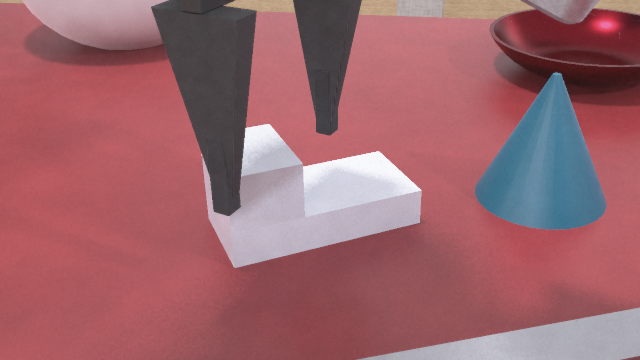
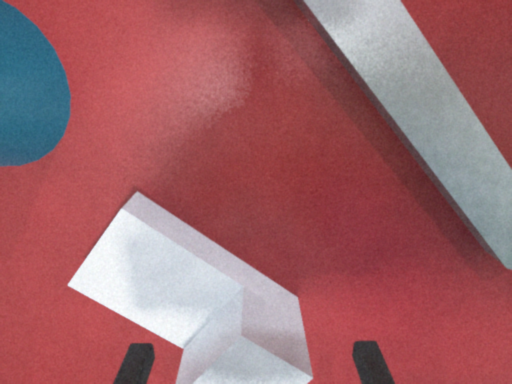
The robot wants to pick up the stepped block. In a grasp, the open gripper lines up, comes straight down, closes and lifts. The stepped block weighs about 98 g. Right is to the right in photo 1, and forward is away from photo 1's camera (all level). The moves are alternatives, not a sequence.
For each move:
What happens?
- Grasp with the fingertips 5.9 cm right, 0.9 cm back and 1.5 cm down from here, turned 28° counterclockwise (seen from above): The fingers miss it, and close on air.
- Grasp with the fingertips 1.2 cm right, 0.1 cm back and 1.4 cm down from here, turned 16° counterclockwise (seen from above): It slips out as the fingers close.
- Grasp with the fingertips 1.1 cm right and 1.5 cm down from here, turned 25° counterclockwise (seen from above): It slips out as the fingers close.
